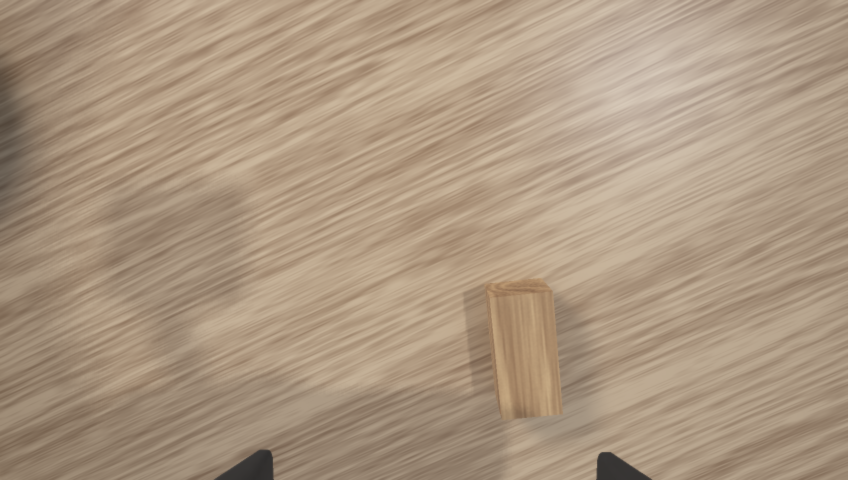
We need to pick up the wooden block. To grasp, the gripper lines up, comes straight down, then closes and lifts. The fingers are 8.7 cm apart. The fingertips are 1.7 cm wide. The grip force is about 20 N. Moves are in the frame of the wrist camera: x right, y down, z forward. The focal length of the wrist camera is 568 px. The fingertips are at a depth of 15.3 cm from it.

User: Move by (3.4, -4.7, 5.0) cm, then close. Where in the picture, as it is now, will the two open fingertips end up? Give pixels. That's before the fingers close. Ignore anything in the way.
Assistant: (404, 287) and (649, 287)

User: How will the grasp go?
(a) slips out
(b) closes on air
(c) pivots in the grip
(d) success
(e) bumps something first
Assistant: d

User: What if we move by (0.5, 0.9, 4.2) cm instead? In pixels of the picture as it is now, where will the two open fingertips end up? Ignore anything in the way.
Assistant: (319, 452) and (572, 454)

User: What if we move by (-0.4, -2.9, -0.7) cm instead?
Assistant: (251, 376) and (589, 378)
